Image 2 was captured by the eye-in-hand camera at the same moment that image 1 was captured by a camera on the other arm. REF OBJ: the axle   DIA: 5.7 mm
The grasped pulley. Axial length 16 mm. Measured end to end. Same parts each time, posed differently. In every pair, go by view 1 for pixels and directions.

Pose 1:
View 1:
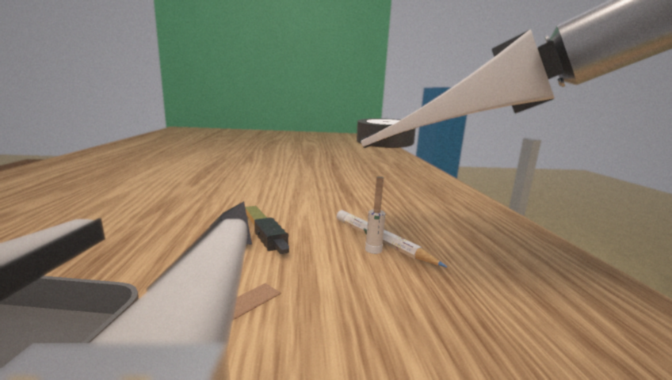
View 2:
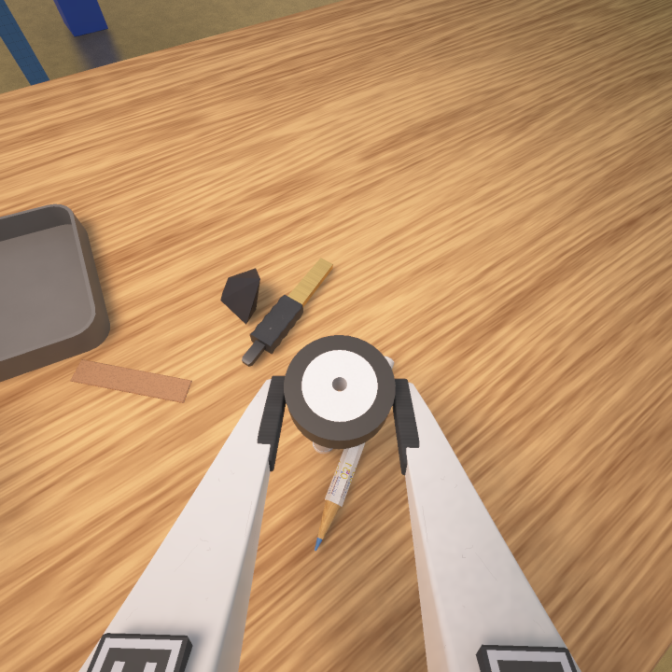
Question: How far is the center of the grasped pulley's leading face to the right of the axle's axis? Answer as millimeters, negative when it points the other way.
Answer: 1.4
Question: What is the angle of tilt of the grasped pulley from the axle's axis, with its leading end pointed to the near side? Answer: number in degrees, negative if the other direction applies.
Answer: -3
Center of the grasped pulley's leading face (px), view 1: (385, 142)
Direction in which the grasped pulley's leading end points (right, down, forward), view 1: [-0.02, 0.95, 0.32]

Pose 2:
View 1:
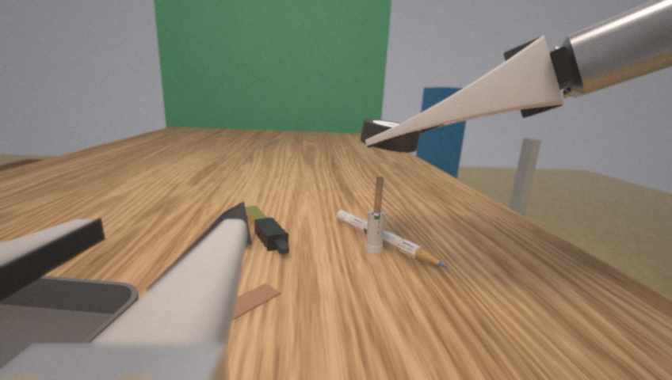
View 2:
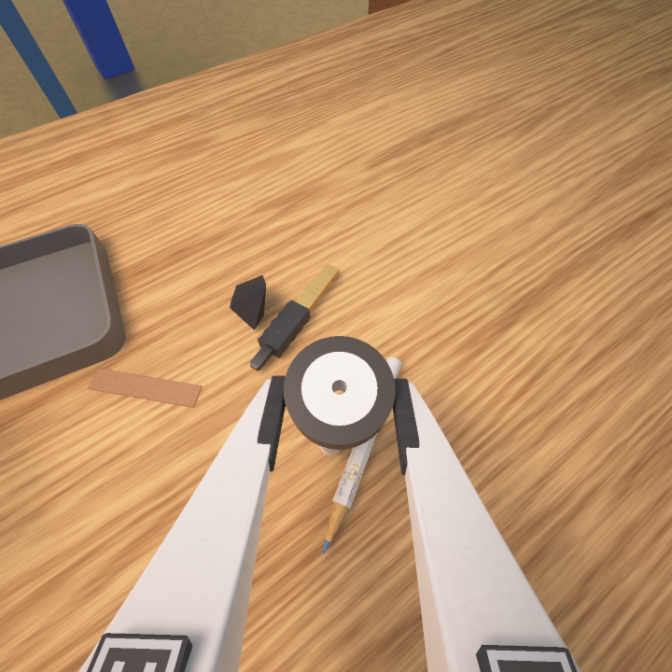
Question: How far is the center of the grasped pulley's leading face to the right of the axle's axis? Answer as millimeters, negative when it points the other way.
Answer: 3.7
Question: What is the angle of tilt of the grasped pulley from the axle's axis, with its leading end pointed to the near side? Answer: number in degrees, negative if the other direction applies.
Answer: -2
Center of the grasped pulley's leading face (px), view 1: (387, 145)
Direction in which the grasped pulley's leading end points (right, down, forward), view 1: [-0.16, 0.93, 0.33]
